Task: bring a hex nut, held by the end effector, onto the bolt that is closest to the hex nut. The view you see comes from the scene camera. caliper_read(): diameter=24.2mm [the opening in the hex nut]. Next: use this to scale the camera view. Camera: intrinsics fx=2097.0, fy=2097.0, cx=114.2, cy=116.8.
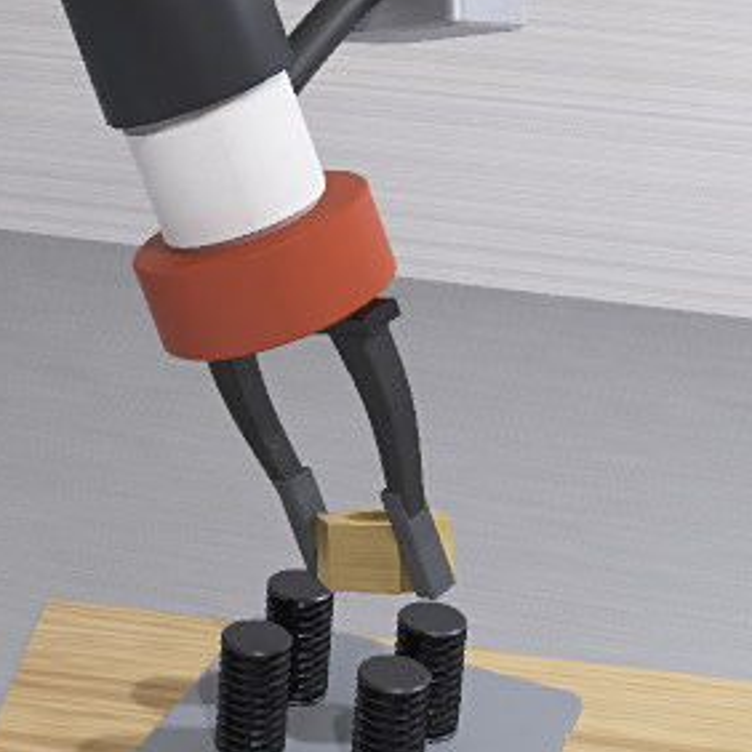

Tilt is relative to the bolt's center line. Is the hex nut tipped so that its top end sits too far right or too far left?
left
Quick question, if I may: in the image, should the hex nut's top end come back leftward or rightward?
It should come back 7° rightward.
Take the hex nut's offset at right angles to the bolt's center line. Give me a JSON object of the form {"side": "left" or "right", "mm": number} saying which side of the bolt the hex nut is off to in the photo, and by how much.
{"side": "left", "mm": 4.9}
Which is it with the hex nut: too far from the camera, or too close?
Too close to the camera, 5.3 mm.
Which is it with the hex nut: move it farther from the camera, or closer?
Move it farther from the camera, 5.3 mm.
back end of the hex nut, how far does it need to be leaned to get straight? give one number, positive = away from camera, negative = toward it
-17°
